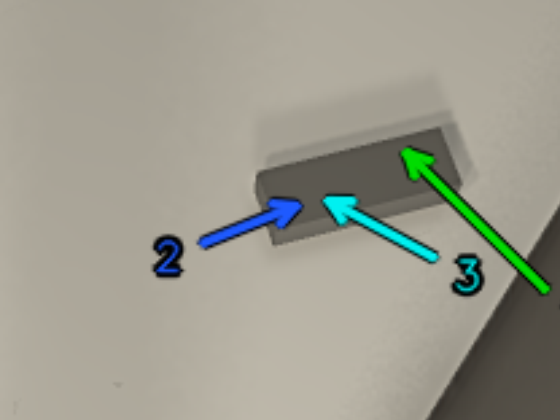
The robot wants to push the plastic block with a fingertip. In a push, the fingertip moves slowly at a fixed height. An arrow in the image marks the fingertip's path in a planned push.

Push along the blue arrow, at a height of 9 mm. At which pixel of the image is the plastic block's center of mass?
(356, 186)

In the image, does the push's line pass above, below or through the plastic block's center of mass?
Through it

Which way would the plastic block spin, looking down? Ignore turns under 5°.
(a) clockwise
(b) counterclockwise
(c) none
c
